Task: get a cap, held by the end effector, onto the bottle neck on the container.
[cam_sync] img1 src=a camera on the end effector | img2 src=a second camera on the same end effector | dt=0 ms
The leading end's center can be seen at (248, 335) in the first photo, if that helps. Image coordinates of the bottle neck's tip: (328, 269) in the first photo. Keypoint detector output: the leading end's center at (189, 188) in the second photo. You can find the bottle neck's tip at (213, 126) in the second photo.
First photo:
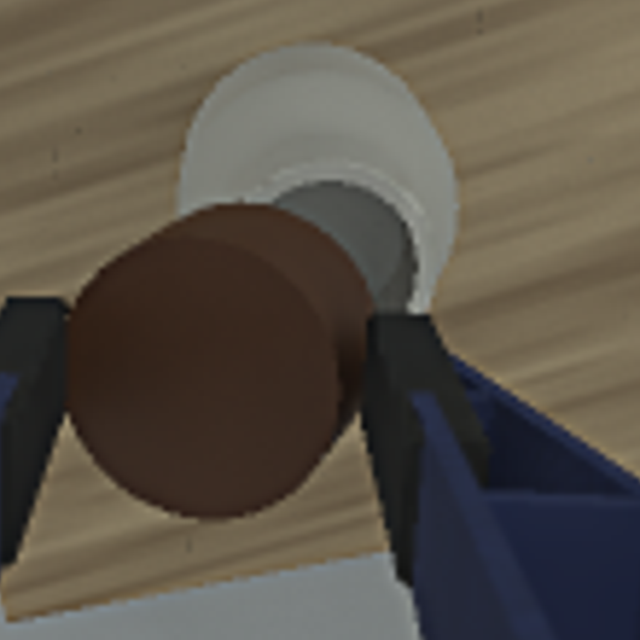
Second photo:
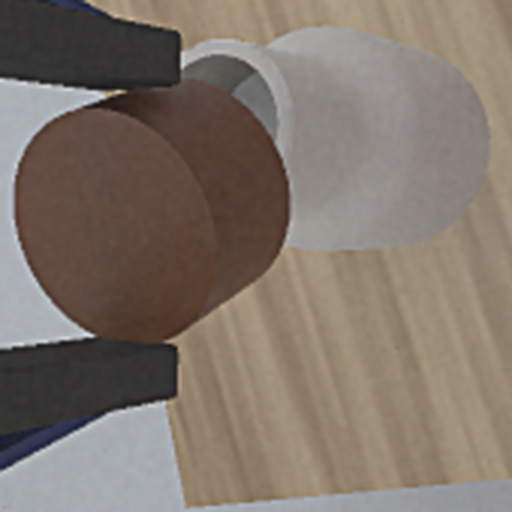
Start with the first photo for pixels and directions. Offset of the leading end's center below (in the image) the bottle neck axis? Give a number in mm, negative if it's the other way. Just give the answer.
4.1
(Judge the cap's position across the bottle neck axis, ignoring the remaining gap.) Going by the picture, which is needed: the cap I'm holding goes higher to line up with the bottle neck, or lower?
higher
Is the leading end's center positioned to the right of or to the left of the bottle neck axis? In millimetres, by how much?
left, 8.8 mm
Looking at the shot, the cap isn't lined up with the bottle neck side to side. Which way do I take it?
Right
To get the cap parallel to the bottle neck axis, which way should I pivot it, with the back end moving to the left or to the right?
right
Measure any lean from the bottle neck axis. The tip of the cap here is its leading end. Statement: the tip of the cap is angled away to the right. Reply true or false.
true
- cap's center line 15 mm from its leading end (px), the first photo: (204, 374)
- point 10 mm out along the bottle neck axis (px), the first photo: (332, 291)
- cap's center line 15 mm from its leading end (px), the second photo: (121, 223)
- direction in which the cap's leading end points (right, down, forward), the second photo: [0.60, -0.29, 0.75]
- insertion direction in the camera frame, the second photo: [0.63, 0.00, 0.78]
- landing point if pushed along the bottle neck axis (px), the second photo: (241, 189)
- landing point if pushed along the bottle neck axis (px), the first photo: (248, 304)
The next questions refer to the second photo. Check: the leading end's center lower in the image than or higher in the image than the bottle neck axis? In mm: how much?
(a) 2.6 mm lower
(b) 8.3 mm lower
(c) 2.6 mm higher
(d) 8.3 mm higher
b
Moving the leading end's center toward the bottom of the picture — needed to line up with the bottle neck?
no
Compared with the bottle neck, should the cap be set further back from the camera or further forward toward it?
Further back
